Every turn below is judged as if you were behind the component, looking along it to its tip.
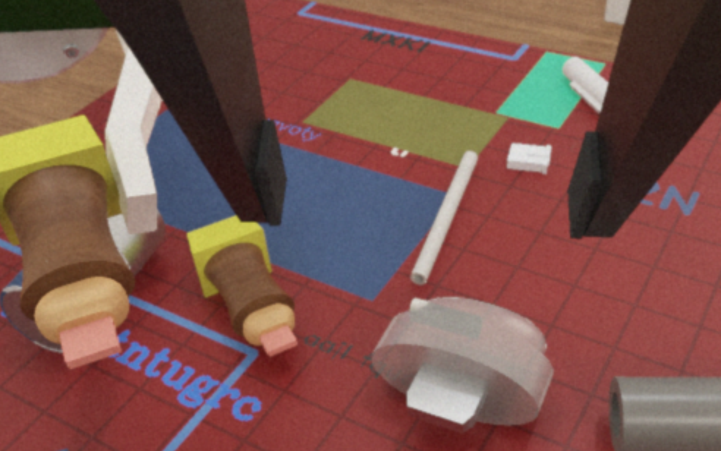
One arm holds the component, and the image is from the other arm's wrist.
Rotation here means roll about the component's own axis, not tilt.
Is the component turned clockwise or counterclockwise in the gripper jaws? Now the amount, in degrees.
12° clockwise
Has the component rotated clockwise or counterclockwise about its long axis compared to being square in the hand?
Clockwise
